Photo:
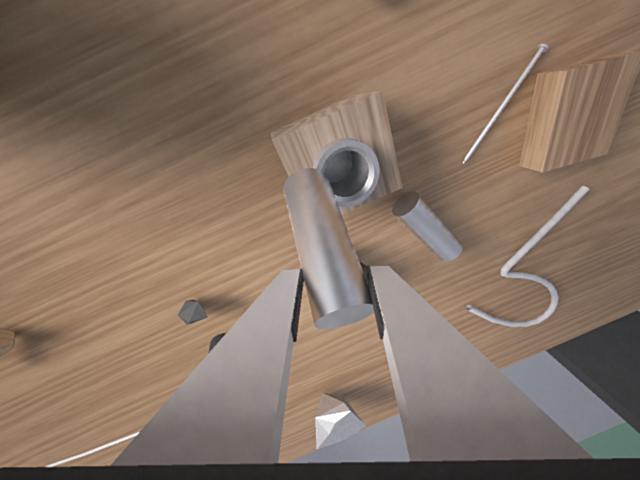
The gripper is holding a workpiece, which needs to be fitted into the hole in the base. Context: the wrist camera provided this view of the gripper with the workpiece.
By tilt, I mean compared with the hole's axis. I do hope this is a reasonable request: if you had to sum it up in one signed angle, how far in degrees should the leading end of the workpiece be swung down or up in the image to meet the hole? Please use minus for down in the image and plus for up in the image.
-26.7°
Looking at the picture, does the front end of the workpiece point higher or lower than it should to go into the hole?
higher
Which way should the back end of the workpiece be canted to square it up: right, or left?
It should be canted left.
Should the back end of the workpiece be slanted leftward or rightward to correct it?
It should be slanted leftward.
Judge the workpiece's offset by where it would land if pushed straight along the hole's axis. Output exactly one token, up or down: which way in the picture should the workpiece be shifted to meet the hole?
up
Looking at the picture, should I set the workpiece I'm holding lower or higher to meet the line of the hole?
higher
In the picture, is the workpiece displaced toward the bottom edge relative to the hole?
Yes
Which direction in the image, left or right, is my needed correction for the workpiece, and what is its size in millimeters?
Right, 19.5 mm
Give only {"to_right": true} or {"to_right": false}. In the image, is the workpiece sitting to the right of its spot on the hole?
{"to_right": false}
